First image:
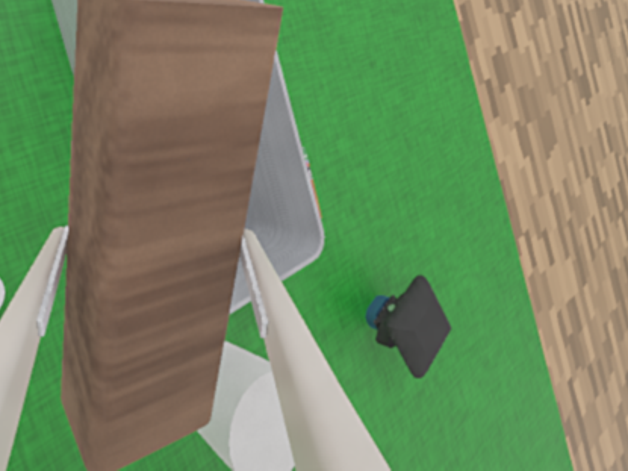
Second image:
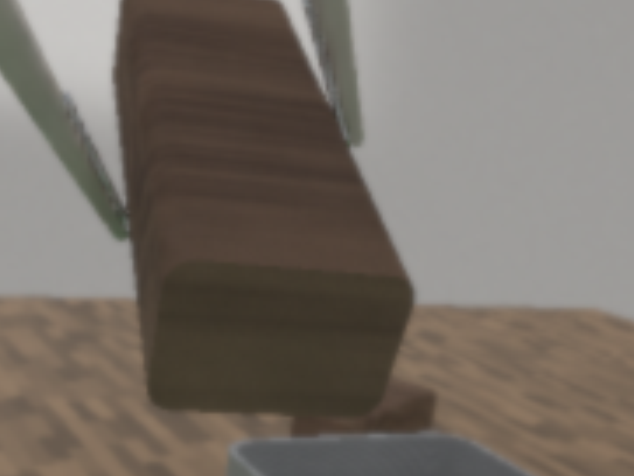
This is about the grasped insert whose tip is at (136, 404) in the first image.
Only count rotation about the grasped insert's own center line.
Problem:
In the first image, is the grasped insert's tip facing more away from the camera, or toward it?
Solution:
away

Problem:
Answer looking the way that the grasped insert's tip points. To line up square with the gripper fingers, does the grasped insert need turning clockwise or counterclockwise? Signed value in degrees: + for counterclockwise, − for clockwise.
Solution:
-28
